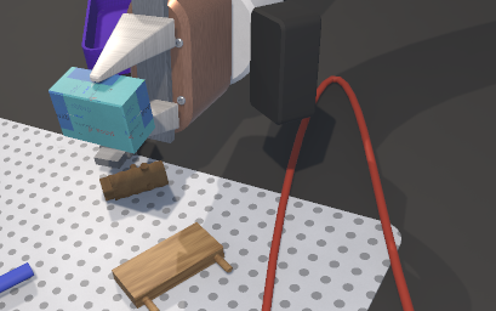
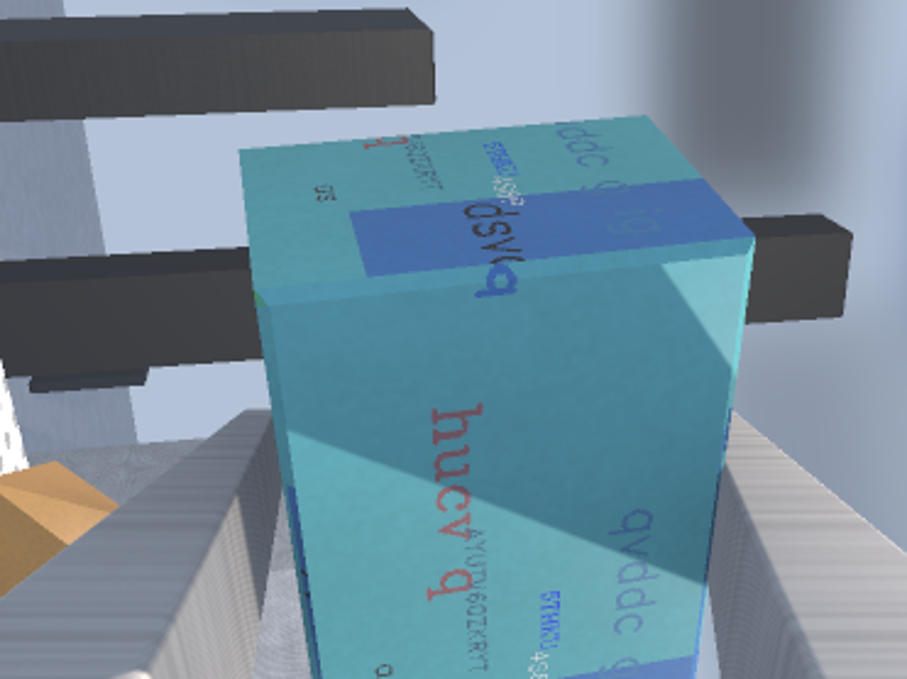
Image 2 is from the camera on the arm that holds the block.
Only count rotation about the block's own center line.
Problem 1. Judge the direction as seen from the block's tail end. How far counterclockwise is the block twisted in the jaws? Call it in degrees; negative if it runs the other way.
0
